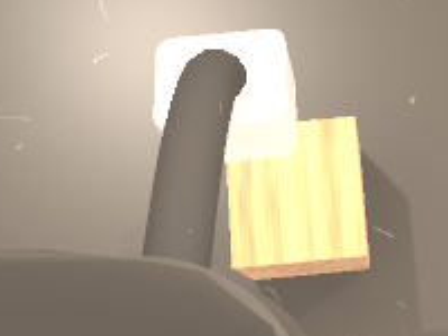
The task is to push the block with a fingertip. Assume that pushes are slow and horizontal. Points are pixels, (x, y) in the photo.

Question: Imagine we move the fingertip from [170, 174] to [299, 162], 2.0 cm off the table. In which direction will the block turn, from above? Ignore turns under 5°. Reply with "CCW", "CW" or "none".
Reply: CW
